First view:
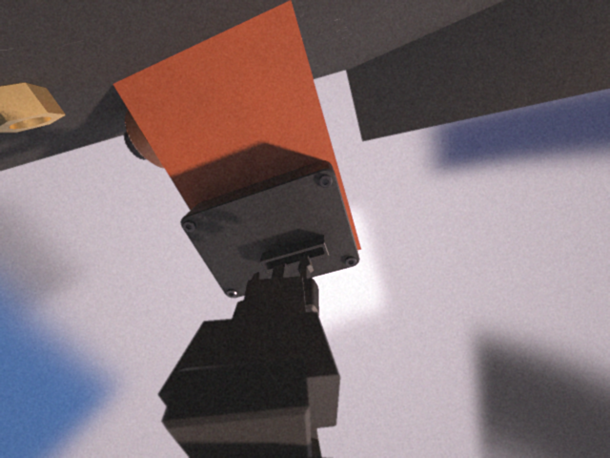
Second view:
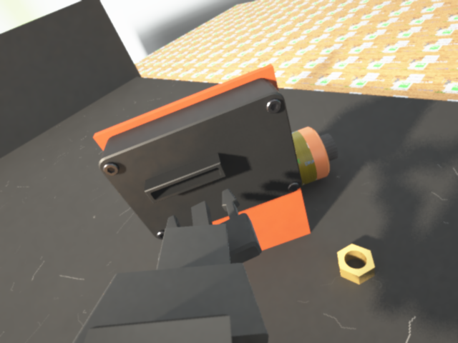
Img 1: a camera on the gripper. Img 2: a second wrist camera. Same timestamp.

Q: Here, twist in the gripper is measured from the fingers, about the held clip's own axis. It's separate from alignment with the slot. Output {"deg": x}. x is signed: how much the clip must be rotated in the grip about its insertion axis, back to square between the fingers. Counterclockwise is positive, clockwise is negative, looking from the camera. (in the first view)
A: {"deg": -23}

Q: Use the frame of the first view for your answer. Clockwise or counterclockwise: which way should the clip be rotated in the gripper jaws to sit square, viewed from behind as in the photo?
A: Clockwise

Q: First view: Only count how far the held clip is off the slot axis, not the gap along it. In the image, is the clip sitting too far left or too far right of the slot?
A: Left

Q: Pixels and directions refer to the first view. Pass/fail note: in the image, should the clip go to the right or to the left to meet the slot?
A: To the right

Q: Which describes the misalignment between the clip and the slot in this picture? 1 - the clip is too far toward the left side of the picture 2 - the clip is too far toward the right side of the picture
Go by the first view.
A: 1

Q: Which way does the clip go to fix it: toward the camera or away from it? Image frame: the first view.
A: Away from the camera, 2 mm.

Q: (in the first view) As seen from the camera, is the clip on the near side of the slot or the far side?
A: near

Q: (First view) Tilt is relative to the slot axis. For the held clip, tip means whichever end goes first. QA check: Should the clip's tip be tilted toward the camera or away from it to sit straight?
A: The tip should be tilted 3° away from the camera.

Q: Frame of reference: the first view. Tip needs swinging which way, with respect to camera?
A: Away from the camera.

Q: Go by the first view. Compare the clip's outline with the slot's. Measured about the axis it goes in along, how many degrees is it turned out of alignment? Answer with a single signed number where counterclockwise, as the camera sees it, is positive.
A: +6 degrees
